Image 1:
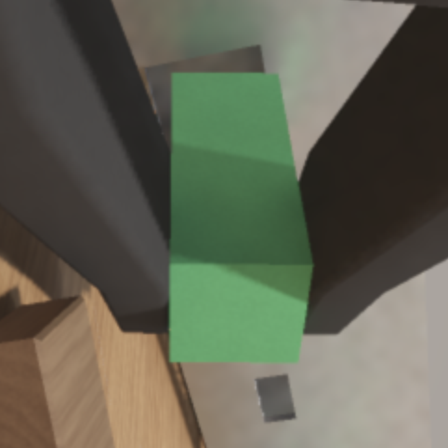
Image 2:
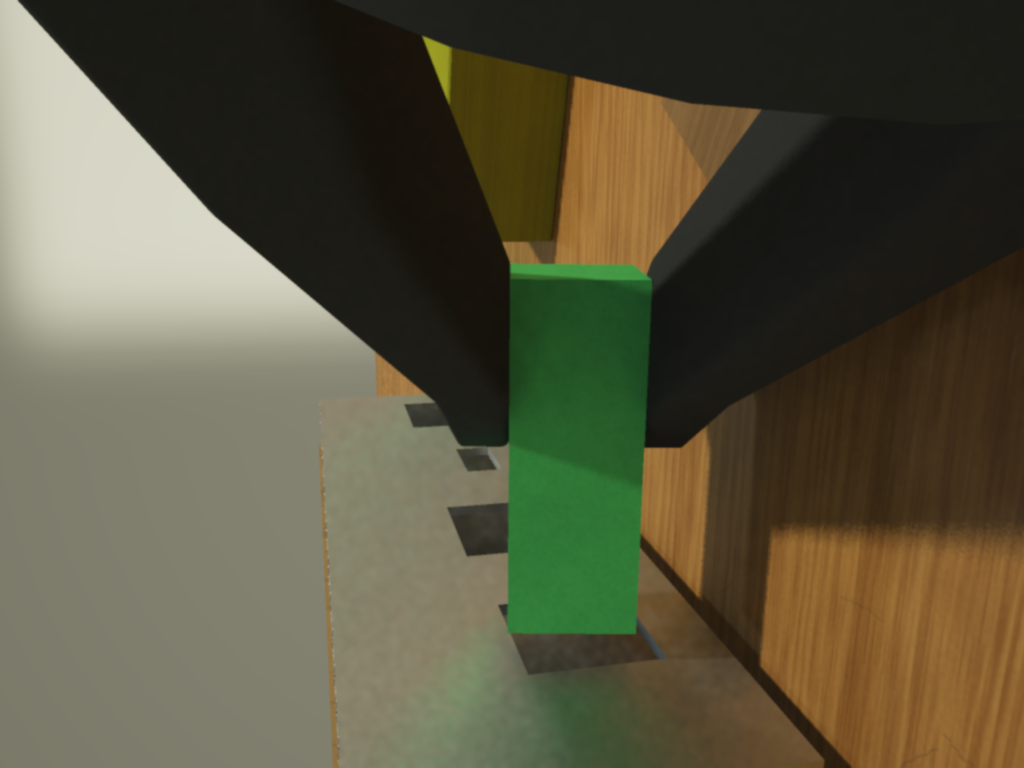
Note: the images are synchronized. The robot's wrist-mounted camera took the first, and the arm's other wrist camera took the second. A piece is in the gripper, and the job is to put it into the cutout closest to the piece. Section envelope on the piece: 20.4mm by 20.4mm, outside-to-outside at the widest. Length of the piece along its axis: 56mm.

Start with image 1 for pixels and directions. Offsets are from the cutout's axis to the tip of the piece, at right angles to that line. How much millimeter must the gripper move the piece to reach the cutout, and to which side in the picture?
2 mm to the left
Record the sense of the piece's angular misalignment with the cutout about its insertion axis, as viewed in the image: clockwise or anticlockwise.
clockwise
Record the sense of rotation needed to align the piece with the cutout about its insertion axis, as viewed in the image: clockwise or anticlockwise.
anticlockwise
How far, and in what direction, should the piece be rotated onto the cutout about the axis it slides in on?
13 degrees counterclockwise
